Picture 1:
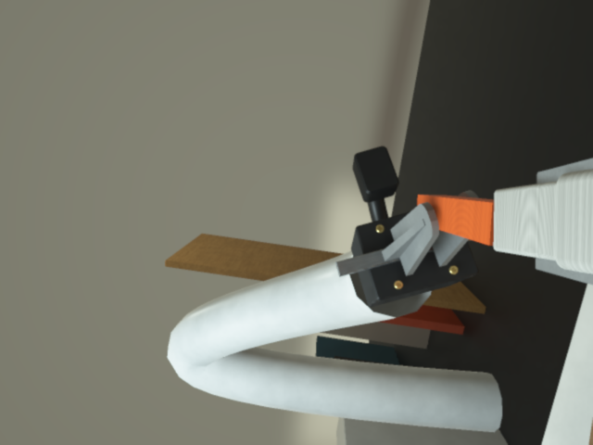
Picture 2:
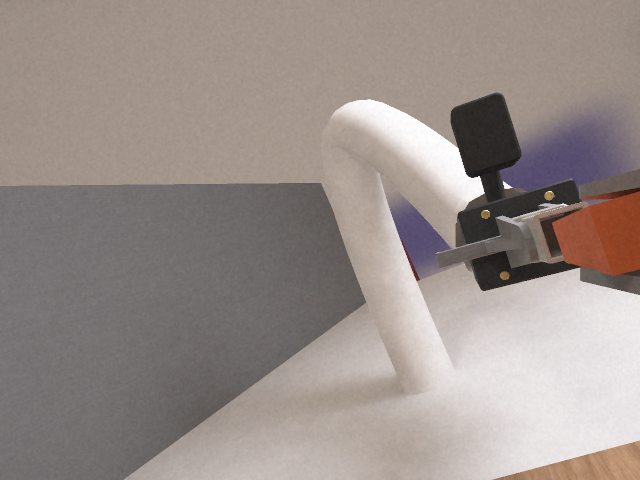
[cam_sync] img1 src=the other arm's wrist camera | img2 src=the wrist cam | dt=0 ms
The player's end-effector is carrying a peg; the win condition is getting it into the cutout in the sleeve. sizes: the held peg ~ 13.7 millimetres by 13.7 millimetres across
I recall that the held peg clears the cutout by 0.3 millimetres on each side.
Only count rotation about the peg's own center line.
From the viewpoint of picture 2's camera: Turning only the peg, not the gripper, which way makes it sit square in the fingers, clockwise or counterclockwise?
Clockwise

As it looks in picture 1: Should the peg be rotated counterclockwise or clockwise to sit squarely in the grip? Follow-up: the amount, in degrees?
Counterclockwise, 16 degrees

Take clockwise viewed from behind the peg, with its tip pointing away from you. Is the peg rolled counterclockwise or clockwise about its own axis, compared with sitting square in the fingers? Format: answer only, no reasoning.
Counterclockwise

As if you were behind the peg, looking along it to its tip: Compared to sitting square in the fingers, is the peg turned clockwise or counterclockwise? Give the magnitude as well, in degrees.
Counterclockwise, 16 degrees
